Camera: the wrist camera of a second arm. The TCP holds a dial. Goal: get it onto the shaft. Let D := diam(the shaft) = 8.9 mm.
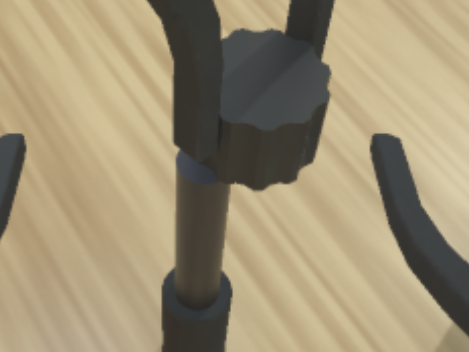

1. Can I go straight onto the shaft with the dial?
No. Shift the dial 0.0071 m to the left and 0.0036 m toward the viewer. Then slide it straight on.
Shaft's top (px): [204, 160]
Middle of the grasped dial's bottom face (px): [253, 138]
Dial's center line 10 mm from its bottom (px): [259, 94]
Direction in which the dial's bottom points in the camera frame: [-0.03, 0.59, 0.80]
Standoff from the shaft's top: 0.0021 m
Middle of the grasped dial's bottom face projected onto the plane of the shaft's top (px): [252, 147]
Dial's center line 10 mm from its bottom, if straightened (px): [259, 94]
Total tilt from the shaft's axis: 0°
